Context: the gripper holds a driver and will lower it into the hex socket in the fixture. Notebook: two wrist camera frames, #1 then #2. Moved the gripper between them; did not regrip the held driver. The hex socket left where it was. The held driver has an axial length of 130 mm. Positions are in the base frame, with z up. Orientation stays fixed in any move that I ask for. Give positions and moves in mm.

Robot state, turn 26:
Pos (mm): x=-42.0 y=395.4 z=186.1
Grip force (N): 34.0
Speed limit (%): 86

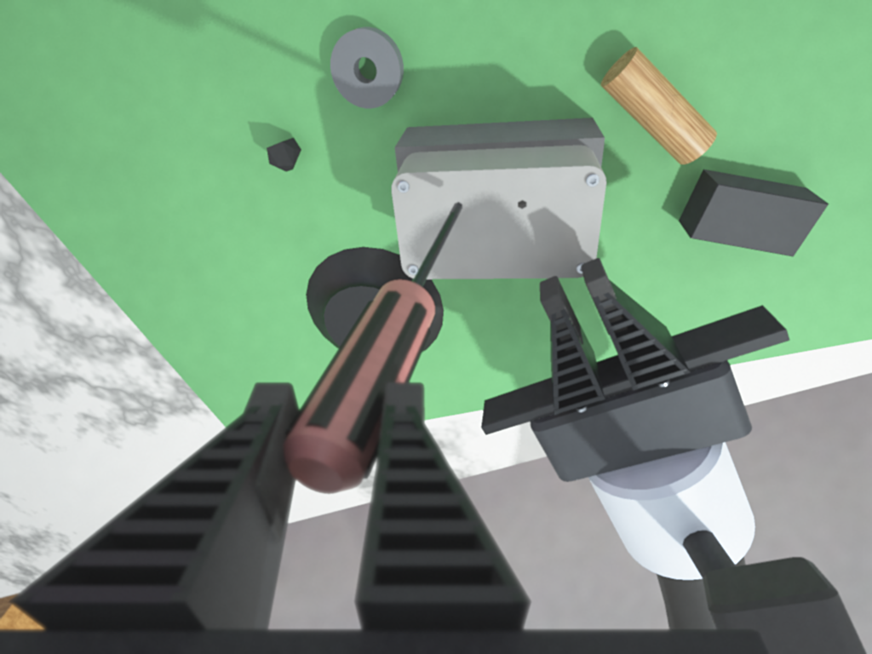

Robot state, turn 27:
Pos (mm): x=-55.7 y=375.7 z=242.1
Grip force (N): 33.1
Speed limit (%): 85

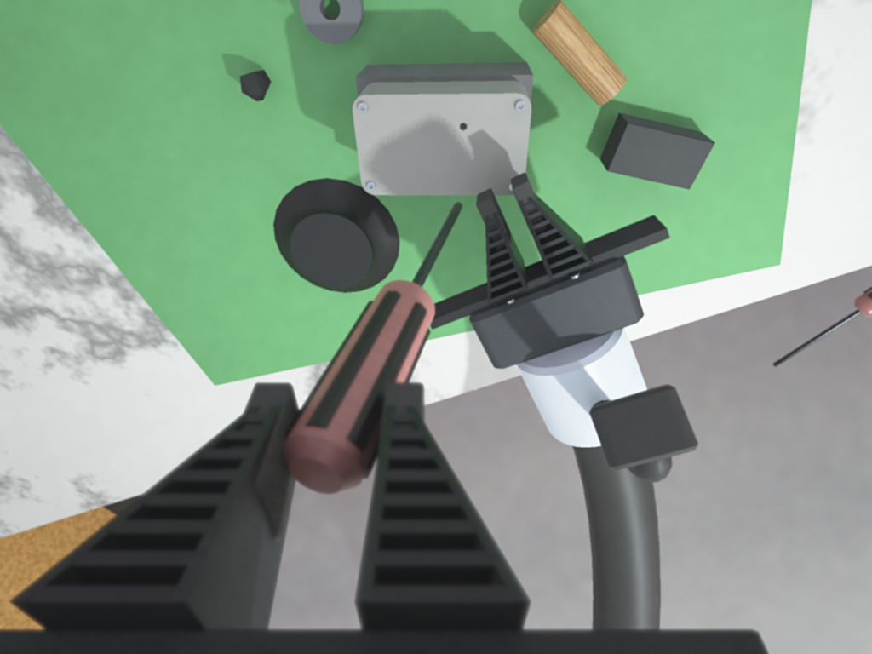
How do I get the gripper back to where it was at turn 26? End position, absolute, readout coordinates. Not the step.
x=-42.0 y=395.4 z=186.1
